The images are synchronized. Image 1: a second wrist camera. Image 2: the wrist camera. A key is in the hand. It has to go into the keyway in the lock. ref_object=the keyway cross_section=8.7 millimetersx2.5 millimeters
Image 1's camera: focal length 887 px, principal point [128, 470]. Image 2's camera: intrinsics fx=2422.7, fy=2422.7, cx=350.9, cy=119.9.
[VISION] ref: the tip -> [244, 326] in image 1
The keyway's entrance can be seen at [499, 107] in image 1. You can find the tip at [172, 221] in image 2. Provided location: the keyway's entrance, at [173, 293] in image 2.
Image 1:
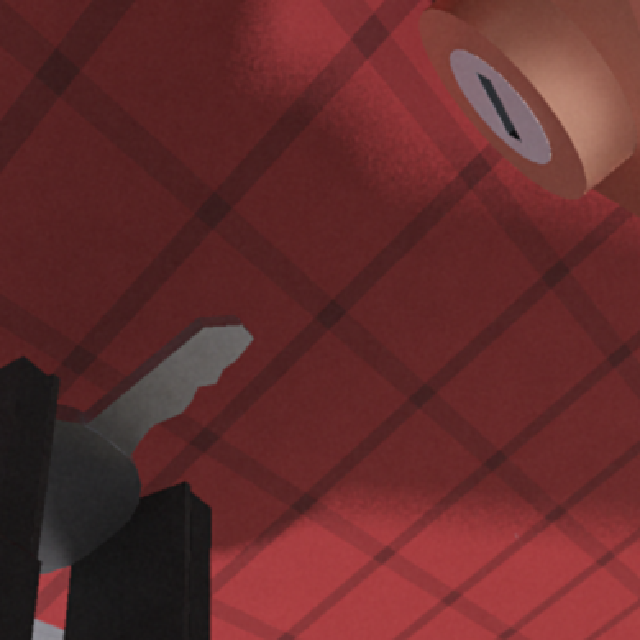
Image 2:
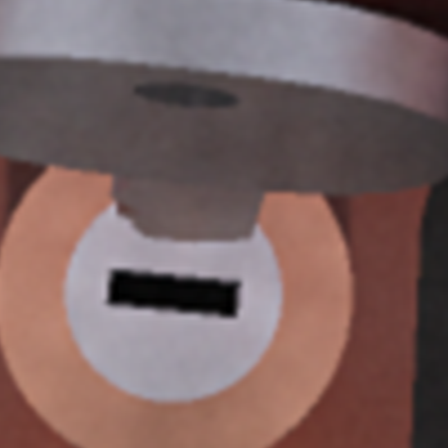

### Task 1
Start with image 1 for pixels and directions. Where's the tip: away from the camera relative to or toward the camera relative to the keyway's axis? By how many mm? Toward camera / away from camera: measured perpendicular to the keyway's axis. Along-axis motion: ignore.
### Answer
Away, 0.2 mm
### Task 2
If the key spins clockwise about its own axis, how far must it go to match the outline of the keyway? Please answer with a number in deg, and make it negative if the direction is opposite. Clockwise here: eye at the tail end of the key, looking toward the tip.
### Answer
0
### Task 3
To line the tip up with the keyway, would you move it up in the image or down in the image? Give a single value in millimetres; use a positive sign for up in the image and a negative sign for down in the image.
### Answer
-0.7
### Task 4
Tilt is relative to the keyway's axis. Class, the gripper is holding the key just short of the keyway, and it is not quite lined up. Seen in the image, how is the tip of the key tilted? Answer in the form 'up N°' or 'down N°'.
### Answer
down 3°
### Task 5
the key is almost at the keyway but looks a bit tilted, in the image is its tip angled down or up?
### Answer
its tip is angled down.
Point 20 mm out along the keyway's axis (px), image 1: [338, 251]
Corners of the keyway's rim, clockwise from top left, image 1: [475, 71], [490, 79], [523, 142], [508, 134]
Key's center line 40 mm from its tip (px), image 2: [192, 41]
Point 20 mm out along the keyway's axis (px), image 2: [168, 258]
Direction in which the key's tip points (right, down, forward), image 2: [-0.09, 0.21, 0.97]
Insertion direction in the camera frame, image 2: [-0.06, 0.17, 0.98]
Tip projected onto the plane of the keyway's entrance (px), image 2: [180, 285]
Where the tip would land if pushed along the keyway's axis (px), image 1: [494, 103]
